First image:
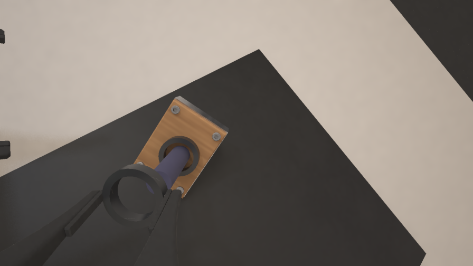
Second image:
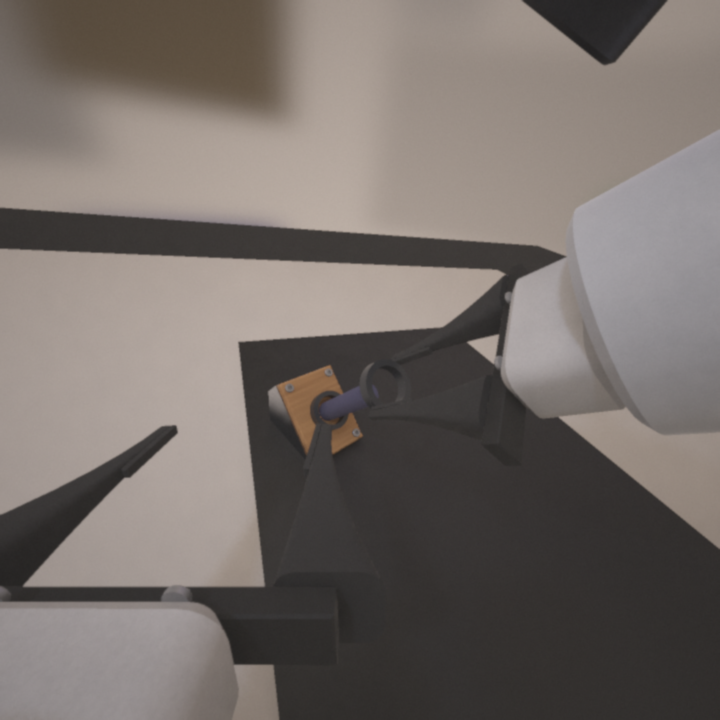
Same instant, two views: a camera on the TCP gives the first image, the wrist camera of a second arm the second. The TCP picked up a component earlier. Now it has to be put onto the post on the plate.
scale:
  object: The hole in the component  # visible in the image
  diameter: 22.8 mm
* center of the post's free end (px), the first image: [158, 183]
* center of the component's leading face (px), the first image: [139, 192]
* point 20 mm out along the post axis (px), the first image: [147, 198]
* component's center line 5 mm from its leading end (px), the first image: [134, 197]
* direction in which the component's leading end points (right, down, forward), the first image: [0.10, -0.20, 0.97]
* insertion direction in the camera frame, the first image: [0.02, -0.20, 0.98]
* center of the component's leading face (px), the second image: [382, 387]
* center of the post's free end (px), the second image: [368, 394]
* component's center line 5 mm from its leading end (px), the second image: [387, 386]
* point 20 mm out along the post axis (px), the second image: [387, 386]
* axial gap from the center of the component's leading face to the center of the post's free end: 20.5 mm
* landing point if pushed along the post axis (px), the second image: [363, 395]
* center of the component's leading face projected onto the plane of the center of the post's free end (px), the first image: [152, 177]
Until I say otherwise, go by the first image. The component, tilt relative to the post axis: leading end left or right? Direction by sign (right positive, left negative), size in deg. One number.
5
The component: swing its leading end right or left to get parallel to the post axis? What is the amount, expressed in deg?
5° left
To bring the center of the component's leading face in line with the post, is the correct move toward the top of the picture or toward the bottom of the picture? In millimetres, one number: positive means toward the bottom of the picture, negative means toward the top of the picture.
3.2
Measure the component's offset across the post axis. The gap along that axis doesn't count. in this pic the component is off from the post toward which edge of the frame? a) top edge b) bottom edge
a
